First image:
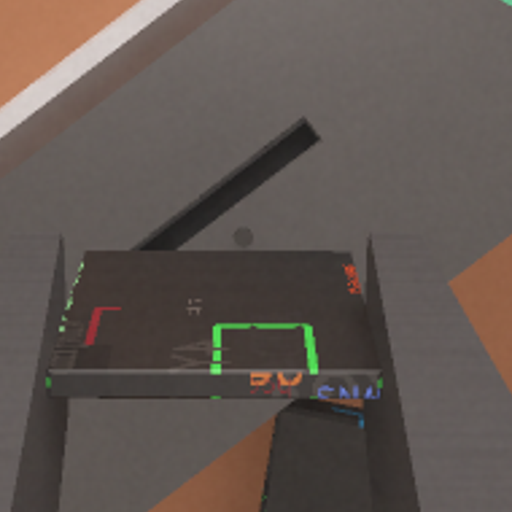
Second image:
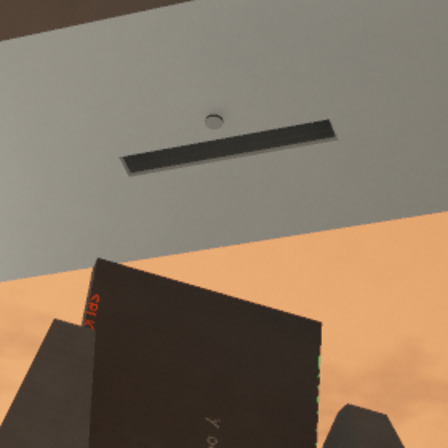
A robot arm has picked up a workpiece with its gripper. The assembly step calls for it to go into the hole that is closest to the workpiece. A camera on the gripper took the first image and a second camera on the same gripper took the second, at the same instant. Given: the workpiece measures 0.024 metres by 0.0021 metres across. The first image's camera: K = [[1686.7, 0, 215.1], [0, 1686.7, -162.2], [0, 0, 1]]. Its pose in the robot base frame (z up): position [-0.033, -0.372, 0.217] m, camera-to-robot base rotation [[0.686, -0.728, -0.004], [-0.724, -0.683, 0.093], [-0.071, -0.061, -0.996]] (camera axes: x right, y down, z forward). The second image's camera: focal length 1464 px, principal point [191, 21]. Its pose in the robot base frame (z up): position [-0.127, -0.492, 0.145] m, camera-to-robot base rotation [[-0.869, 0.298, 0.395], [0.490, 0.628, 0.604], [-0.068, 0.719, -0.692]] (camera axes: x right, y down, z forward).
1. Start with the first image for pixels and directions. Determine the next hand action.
Twist the workpiece 37.6° counterclockwise, as seen from its tail end. Then slide it straight in.
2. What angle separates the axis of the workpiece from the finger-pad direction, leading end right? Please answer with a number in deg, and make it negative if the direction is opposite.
0.6
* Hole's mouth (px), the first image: [216, 202]
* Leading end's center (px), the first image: [218, 261]
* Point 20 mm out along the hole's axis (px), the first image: [217, 256]
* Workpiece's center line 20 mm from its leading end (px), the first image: [215, 331]
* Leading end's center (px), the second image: [207, 294]
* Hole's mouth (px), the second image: [227, 148]
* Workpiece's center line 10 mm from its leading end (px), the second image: [198, 376]
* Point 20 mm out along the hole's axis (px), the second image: [209, 286]
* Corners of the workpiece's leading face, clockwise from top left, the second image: [97, 256], [322, 320], [314, 332], [92, 268]
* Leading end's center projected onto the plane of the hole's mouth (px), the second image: [226, 147]
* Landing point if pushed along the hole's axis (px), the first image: [217, 203]
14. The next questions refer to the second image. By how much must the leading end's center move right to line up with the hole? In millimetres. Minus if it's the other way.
0.1
